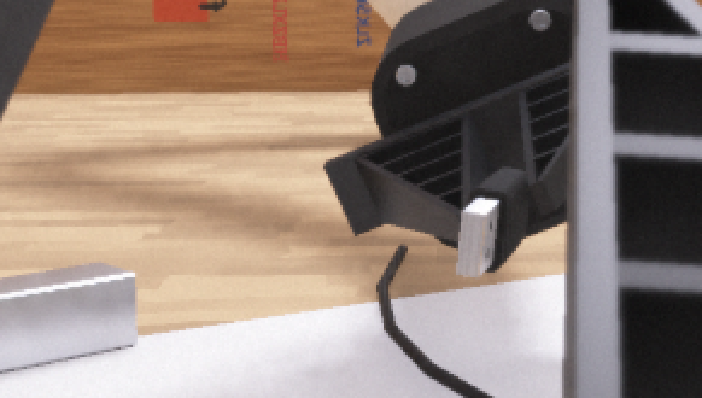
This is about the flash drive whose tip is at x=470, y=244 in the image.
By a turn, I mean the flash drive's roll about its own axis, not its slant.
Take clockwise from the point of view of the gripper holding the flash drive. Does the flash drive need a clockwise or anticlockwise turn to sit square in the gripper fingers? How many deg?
clockwise, 30°

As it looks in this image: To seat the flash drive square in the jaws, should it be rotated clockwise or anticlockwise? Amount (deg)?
anticlockwise, 30°

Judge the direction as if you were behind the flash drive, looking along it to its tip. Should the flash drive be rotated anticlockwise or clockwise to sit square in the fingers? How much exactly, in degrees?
clockwise, 30°

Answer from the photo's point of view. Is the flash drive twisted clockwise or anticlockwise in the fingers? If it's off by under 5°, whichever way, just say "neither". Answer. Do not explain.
clockwise
